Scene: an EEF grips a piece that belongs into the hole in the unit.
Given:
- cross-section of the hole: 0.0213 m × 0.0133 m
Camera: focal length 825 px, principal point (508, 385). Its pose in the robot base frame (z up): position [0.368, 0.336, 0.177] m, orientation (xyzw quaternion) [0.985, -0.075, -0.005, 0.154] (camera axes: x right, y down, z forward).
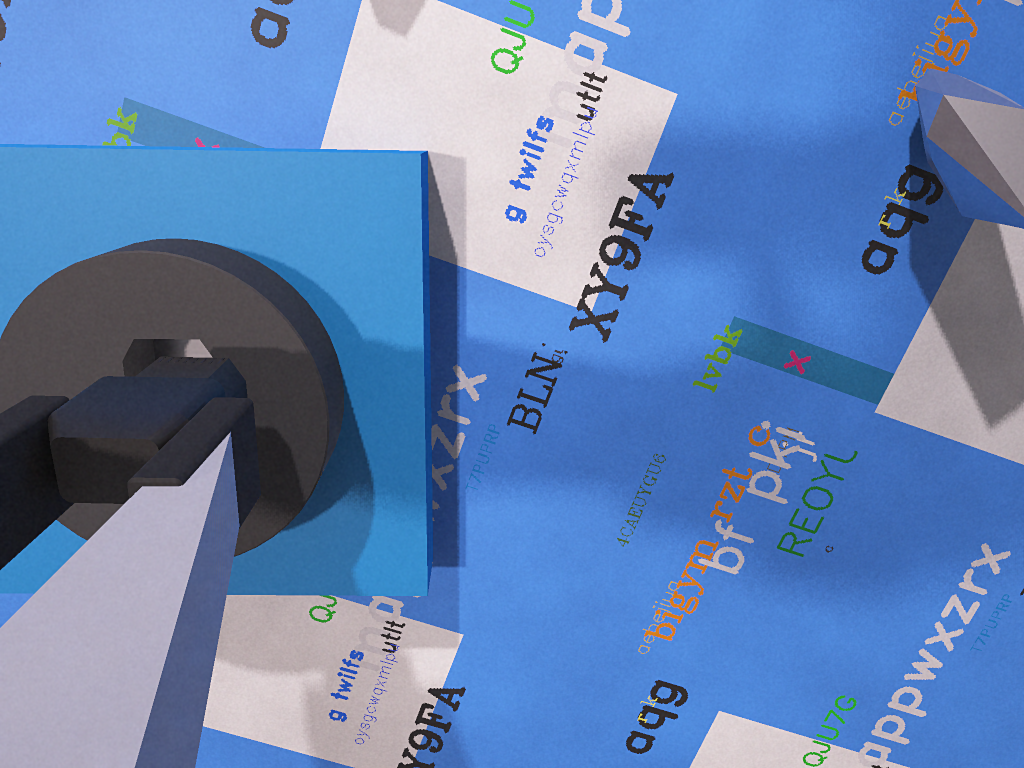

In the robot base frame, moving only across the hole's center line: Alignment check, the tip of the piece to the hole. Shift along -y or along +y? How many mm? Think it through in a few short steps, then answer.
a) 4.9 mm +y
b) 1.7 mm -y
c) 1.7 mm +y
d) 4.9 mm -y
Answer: Move right ≈ -11.2 mm, along [0.99, -0.15, 0.00]
Move down in the image ≈ 0.0 mm, along [-0.15, -0.99, 0.00]
y: -11.2 × -0.15 + 0.0 × -0.99 = 1.7 mm
So: c

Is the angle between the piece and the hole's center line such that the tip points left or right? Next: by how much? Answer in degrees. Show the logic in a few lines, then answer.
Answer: Tip at (198, 384)
30 mm back along its center line: (137, 443)
If it were straight, that would be at (141, 435)
The difference has a component of 5.1 px left
At about 5.59 px/mm, that's 5.1 / 5.59 = 0.9 mm
Its rear end leans asin(0.9 / 30) = 2° that way, so its tip points right
So: Right, 2°

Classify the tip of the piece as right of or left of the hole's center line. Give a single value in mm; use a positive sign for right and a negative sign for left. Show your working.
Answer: Tip at (198, 384), hole at (169, 367)
Gap along the axis ≈ 13.7 mm
Pushed straight in, it lands at (219, 366)
Its miss has a component of 49.1 px right
Scale that way ≈ 4.37 px/mm
Offset = 49.1 / 4.37 = 11.2 mm
So: 11.2

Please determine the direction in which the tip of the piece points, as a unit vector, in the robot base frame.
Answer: [0.04, 0.05, -1.00]

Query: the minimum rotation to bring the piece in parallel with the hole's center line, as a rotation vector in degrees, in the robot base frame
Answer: [-3, 2, 0]

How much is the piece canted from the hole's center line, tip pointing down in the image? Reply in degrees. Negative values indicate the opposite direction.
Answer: -3

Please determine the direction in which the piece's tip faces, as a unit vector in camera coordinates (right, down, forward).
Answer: [0.02, -0.35, 0.94]

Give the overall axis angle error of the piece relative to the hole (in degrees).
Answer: 3°
